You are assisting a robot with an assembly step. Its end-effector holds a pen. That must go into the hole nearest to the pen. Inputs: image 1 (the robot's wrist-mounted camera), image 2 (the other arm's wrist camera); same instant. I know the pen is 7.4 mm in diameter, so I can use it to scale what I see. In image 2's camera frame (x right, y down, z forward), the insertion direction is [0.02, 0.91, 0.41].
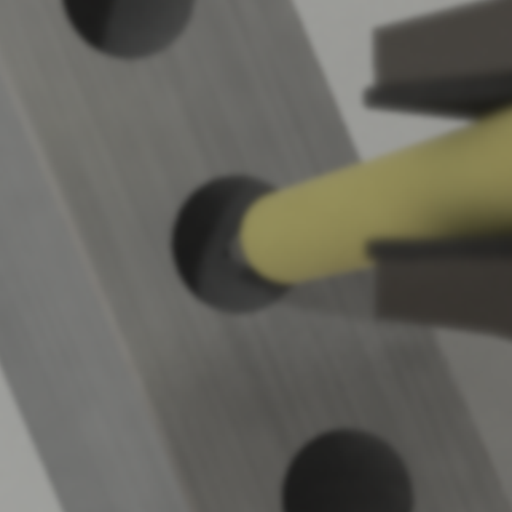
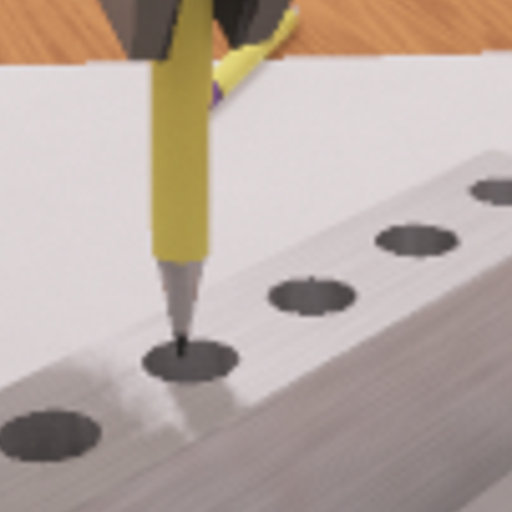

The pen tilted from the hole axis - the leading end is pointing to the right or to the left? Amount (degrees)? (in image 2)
left, 2°
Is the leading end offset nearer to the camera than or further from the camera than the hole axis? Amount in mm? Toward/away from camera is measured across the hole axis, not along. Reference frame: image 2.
further, 0.6 mm
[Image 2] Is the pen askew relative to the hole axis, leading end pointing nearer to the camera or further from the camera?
nearer
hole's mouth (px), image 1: x=238, y=244
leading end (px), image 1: x=227, y=253
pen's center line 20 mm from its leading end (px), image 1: x=318, y=228
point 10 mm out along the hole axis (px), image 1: x=292, y=241
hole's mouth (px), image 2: x=190, y=360
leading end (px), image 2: x=181, y=357
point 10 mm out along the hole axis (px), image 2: x=188, y=288
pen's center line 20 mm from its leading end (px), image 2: x=180, y=204
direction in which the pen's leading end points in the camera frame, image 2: [-0.01, 0.95, 0.30]
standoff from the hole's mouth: 0.2 mm
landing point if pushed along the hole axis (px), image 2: x=181, y=358
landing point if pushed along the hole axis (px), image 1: x=226, y=253
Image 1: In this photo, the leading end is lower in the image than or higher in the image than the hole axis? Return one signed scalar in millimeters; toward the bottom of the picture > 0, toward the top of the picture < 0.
0.8
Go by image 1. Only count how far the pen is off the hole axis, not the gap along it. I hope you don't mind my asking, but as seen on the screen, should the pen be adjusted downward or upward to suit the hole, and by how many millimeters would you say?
Upward, 0.8 mm
